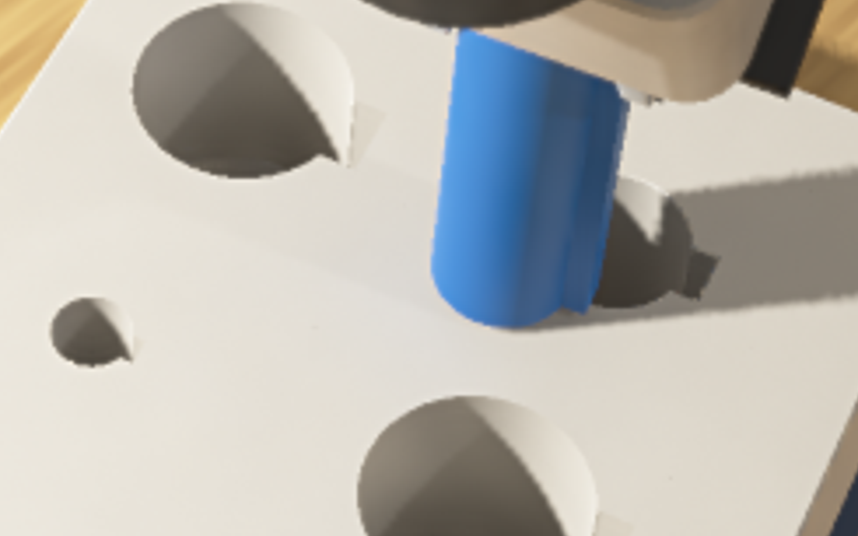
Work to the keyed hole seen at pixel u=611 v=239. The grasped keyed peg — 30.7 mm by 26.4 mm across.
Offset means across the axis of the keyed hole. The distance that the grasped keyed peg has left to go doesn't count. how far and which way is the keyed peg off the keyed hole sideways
18.9 mm left
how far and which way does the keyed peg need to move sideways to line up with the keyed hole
18.9 mm right
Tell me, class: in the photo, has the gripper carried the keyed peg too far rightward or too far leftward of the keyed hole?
It has carried it too far leftward.
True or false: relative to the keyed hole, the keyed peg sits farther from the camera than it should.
False
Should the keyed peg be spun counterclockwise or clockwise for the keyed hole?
Clockwise
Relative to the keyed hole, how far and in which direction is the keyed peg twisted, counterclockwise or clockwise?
It's twisted 2° counterclockwise.
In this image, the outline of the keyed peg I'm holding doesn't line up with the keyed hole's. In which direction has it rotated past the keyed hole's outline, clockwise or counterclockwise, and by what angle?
Counterclockwise, 2°.
